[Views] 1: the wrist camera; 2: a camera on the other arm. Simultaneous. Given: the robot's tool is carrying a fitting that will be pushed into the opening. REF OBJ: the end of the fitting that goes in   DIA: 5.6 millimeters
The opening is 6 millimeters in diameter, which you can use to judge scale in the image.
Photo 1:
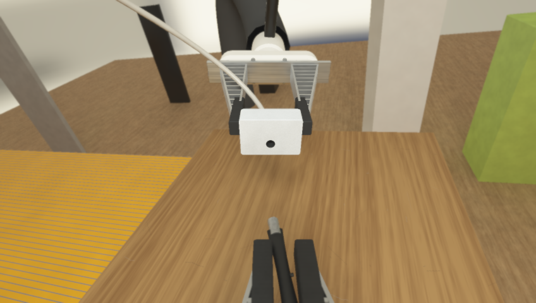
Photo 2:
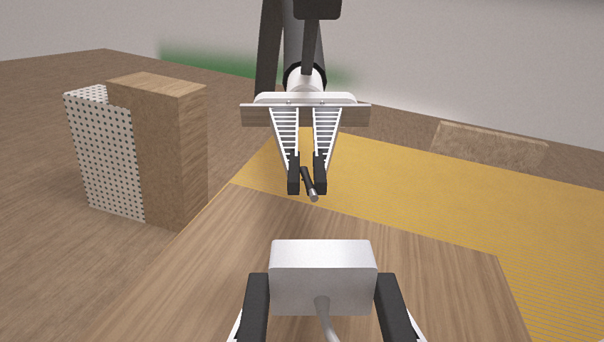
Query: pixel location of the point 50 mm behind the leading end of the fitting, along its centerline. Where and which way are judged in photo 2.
(302, 168)

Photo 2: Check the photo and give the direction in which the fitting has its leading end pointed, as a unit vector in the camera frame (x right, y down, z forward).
[0.15, 0.41, -0.90]

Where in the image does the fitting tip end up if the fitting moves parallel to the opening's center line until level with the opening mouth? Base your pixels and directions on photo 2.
(319, 277)

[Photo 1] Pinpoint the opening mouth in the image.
(270, 144)

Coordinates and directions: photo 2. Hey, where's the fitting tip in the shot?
(314, 198)

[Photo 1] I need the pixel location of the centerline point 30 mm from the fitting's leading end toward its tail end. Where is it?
(284, 277)

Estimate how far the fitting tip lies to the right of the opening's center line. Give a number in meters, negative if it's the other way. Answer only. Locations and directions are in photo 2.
-0.0004

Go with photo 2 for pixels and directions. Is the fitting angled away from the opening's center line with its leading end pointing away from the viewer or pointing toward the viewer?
Toward

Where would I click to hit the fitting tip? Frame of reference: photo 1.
(272, 220)

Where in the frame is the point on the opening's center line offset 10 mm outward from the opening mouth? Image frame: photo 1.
(270, 152)

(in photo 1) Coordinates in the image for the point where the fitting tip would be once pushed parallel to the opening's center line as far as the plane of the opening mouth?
(270, 148)

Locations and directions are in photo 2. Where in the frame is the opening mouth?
(320, 271)

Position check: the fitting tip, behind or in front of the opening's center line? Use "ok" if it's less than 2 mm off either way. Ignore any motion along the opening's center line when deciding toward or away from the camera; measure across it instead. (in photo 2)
Behind

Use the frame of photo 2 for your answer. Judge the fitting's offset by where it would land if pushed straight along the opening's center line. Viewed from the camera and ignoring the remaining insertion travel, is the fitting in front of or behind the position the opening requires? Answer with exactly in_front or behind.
behind

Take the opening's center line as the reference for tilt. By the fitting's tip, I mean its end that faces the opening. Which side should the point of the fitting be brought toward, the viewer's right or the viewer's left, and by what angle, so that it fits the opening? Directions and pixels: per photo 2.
The viewer's left, 9°

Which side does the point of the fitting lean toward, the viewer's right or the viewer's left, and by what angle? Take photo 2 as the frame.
The viewer's right, 9°

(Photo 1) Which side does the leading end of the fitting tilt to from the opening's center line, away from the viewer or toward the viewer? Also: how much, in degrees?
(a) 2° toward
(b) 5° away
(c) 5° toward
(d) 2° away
c

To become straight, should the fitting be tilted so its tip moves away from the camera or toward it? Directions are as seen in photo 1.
It should be tilted so its tip moves away from the camera.

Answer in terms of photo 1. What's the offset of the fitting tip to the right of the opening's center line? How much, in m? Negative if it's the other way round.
0.0000
